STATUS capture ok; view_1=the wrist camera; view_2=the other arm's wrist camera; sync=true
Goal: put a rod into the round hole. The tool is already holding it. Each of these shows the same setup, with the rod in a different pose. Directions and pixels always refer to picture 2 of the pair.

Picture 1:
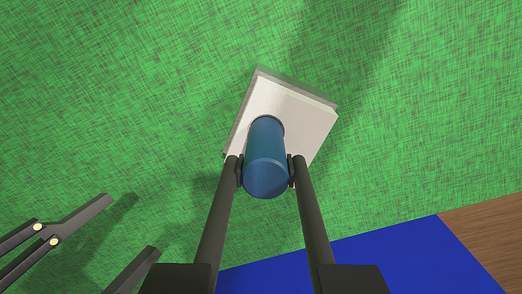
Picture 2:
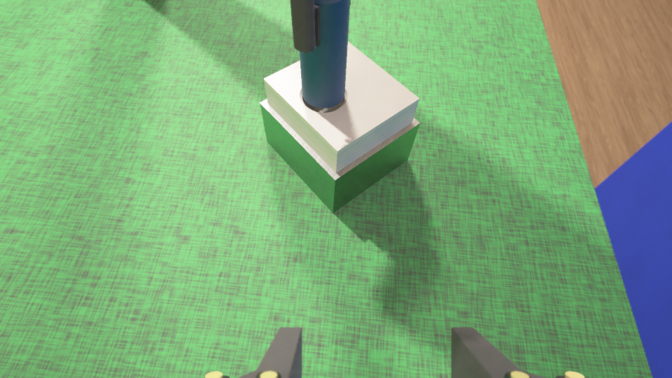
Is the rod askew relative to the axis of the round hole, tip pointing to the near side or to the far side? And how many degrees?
0 deg
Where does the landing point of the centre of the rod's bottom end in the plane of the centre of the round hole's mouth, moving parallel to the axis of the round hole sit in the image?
(323, 94)

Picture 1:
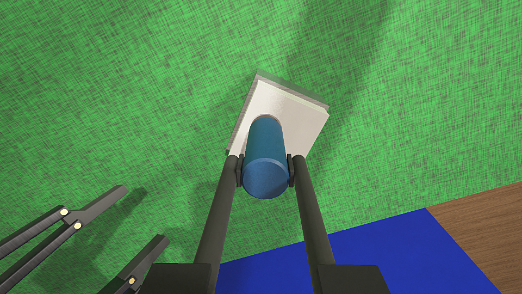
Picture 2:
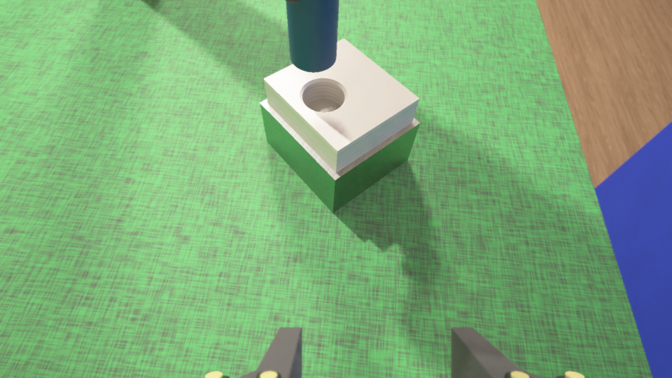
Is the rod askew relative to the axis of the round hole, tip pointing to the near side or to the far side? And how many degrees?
0 deg
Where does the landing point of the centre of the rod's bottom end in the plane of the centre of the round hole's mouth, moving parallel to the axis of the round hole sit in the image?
(313, 90)

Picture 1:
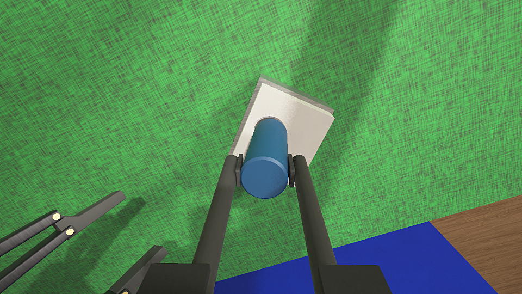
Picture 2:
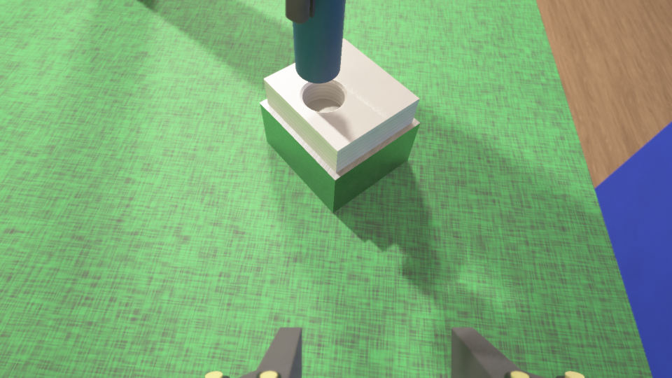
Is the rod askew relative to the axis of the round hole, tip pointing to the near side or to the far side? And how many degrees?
5 deg to the far side
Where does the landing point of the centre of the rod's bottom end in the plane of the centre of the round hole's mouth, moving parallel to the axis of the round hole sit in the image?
(317, 91)

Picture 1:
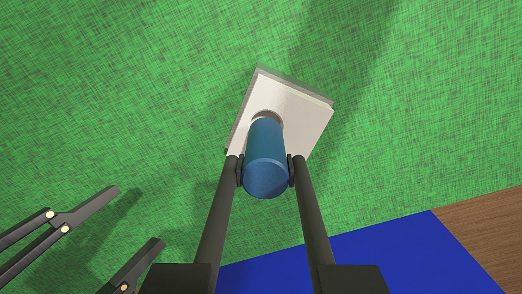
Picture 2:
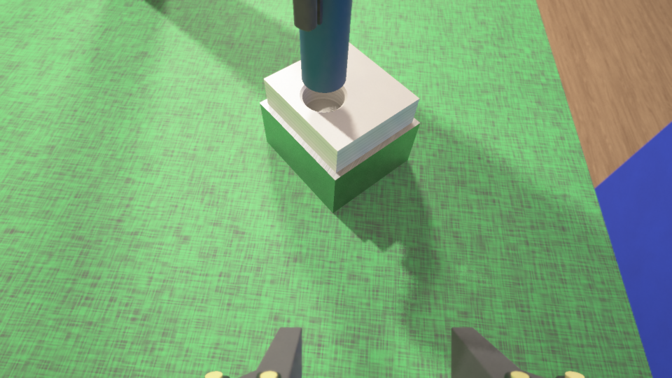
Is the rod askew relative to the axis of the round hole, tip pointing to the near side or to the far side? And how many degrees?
0 deg
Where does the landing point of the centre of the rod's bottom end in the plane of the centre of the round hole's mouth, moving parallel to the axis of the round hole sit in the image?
(323, 94)

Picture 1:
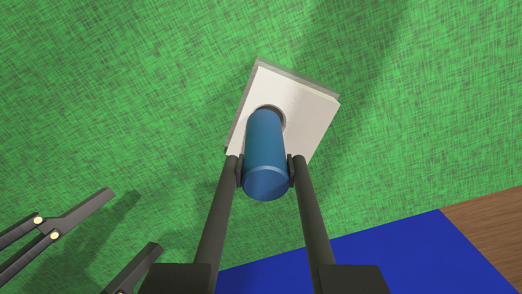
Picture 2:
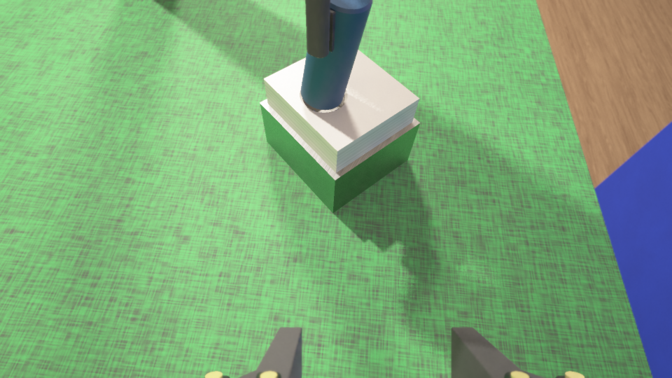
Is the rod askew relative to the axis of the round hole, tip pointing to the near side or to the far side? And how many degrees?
3 deg to the far side
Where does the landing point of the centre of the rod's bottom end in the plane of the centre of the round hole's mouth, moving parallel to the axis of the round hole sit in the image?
(321, 97)
